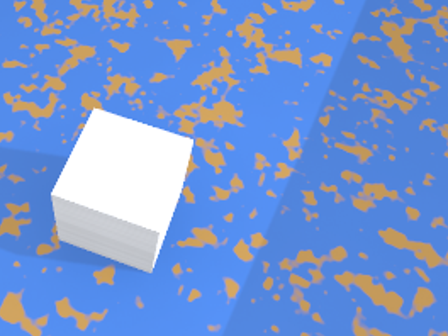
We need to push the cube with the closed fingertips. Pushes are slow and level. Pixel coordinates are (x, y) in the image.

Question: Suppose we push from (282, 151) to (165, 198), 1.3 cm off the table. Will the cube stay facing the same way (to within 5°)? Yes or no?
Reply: Yes
